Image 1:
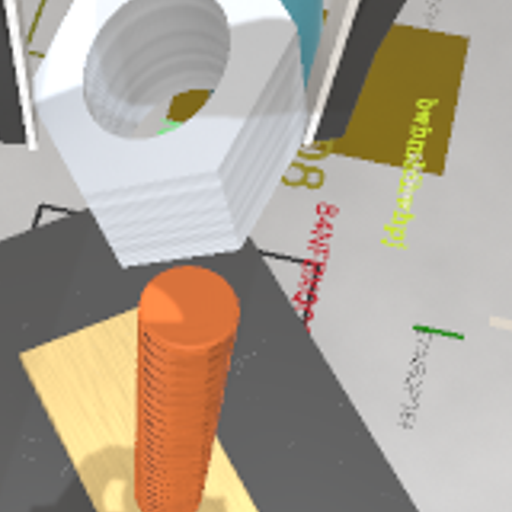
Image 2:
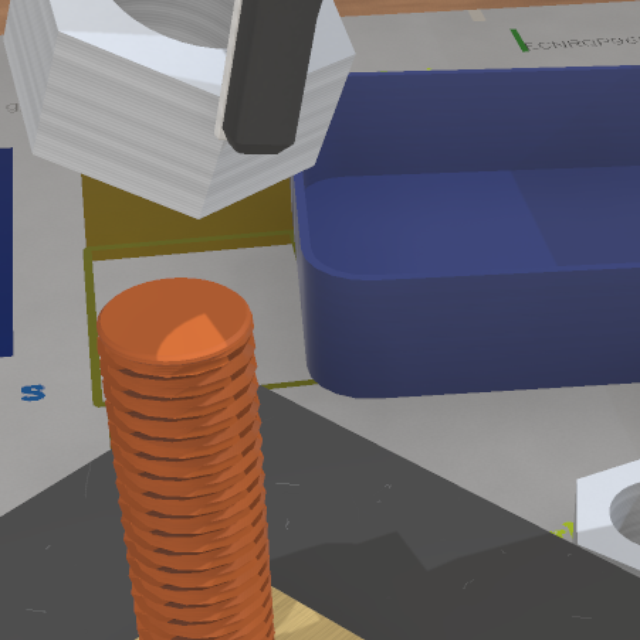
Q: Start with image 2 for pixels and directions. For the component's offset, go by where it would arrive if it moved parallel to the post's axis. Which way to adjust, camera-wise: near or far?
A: Far.

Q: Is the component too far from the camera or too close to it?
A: Too close to the camera, by 3.6 mm.

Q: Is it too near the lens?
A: Yes

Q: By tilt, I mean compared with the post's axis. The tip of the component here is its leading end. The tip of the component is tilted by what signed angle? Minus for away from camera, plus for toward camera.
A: -15°

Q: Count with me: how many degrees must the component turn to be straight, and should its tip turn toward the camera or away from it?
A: 15 degrees, toward the camera.

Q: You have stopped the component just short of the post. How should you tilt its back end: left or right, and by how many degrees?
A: Left, 16°

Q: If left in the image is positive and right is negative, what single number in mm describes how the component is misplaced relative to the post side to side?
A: -1.2 mm

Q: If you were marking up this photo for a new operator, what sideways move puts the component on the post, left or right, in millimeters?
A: Left, 1.2 mm
